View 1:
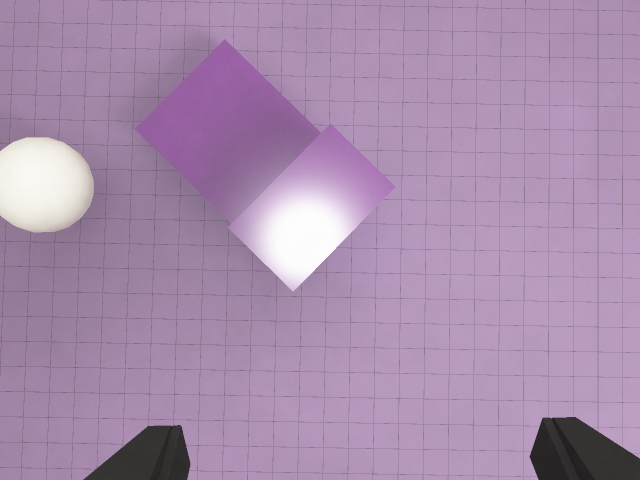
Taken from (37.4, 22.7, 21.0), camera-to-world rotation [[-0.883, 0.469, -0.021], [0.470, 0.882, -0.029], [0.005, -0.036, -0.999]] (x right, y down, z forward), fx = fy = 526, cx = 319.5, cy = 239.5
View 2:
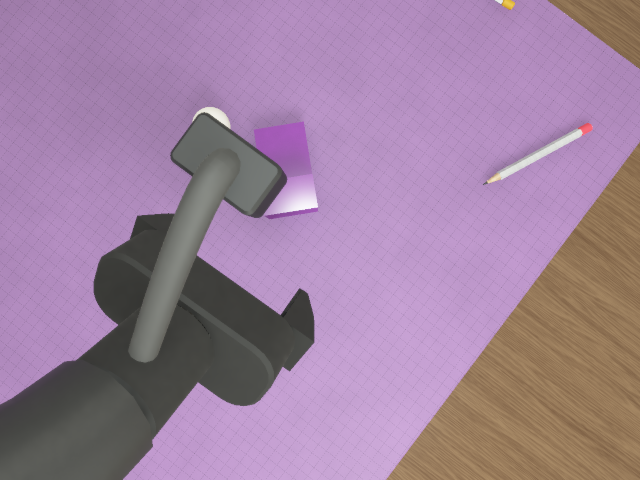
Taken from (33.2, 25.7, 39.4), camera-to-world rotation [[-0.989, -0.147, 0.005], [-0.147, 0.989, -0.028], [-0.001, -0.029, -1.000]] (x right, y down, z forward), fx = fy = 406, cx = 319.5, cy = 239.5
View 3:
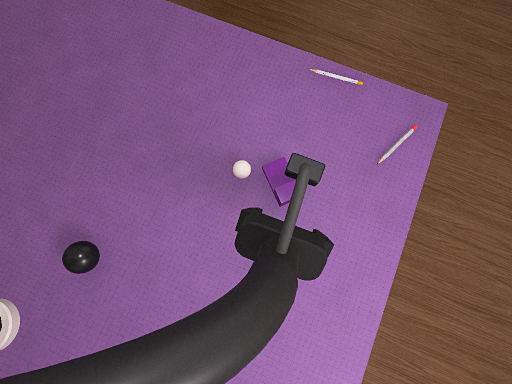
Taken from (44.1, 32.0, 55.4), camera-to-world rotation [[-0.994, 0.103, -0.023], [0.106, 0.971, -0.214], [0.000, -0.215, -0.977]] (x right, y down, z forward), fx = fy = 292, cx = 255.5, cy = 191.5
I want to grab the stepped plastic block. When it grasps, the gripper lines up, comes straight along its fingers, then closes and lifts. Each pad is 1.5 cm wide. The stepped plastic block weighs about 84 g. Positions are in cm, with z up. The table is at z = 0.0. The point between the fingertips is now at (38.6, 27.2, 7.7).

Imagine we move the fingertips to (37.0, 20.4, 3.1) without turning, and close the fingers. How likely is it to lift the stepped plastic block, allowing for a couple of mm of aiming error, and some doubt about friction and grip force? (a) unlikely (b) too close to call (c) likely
c

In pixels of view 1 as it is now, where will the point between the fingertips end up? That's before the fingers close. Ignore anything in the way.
(297, 193)

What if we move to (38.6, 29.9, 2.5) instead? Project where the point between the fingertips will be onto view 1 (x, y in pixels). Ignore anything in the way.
(384, 456)

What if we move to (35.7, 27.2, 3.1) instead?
(424, 352)

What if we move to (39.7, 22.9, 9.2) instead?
(229, 316)
